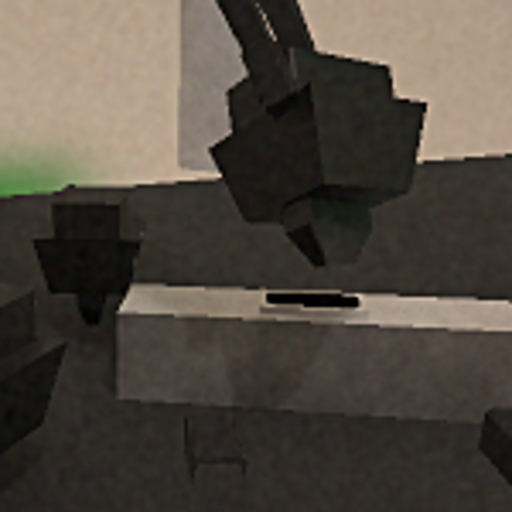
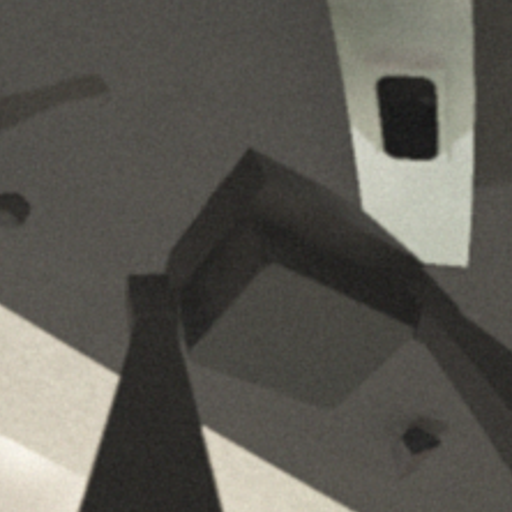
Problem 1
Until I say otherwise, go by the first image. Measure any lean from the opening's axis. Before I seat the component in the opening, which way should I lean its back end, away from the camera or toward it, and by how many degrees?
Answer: Toward the camera, by 27 degrees.
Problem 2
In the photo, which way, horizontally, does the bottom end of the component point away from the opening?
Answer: Right
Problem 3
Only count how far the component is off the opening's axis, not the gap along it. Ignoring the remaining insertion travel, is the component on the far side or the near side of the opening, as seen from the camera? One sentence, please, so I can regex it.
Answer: It is on the near side.
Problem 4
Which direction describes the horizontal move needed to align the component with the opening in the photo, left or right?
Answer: Left
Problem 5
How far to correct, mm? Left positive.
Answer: 5.5 mm
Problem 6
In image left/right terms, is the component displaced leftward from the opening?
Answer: No
